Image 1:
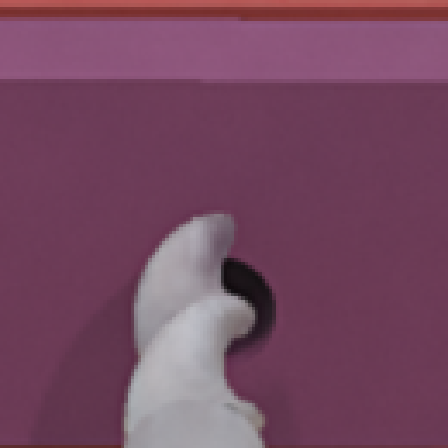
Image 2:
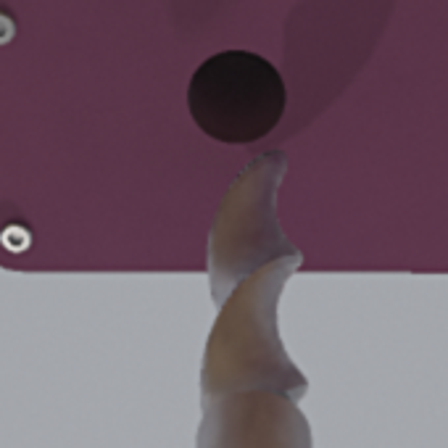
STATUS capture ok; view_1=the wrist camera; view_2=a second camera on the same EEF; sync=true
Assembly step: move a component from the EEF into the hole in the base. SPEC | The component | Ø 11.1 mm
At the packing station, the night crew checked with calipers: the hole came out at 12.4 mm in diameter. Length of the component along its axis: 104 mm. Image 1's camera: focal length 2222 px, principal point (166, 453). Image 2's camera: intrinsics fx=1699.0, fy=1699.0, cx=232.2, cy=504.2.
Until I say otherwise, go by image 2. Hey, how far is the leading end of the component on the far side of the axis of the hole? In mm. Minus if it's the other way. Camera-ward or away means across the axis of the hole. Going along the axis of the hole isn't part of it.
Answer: 8.1
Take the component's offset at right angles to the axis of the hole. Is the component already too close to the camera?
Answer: No
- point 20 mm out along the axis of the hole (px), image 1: (219, 375)
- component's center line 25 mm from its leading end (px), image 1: (194, 334)
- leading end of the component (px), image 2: (255, 183)
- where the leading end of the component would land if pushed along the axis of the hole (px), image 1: (194, 238)
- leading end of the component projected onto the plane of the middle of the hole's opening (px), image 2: (255, 158)
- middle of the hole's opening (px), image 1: (217, 313)
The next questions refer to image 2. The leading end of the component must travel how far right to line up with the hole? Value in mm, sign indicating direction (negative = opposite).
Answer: -2.5
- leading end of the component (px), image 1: (194, 257)
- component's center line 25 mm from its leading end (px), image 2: (254, 277)
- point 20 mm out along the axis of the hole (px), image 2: (234, 164)
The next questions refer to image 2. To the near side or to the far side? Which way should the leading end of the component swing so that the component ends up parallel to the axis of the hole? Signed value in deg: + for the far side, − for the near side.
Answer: 0
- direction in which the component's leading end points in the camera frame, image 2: [0.01, -0.58, 0.81]
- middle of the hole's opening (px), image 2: (236, 97)
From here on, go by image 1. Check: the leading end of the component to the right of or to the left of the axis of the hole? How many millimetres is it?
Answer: 2.2 mm left
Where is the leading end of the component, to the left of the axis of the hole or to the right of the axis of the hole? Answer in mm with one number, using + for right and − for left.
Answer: -2.2
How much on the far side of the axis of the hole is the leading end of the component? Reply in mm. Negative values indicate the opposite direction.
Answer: -8.2
